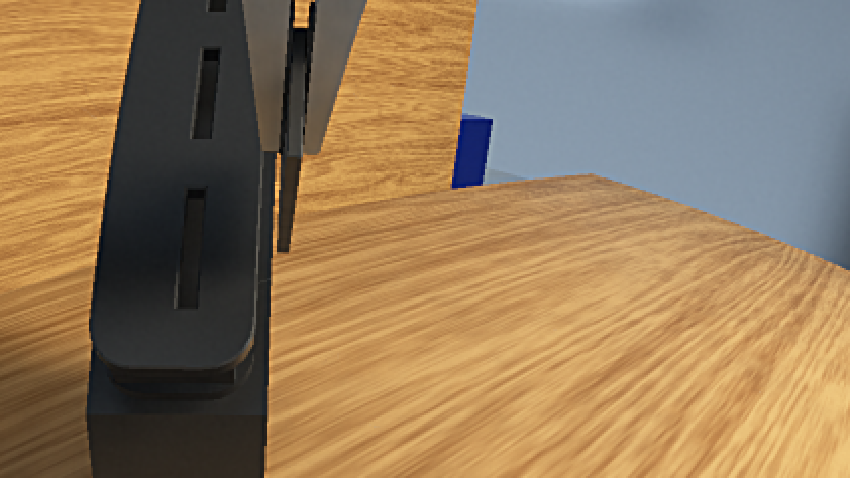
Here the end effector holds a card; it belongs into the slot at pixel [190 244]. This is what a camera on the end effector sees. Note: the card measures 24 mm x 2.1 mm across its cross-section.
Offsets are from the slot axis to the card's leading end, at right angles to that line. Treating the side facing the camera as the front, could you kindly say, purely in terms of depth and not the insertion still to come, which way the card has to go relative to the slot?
Toward the front
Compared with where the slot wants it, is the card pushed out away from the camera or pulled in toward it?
Pushed out
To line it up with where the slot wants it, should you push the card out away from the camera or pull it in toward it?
Pull in
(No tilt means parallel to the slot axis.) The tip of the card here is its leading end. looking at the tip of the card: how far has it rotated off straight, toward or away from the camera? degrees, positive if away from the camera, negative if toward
+5°
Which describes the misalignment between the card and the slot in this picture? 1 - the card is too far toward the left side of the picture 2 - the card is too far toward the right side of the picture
2
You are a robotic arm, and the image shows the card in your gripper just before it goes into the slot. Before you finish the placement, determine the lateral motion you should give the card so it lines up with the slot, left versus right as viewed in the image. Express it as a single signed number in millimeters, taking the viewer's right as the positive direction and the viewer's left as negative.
-16.5 mm
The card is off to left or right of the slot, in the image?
Right
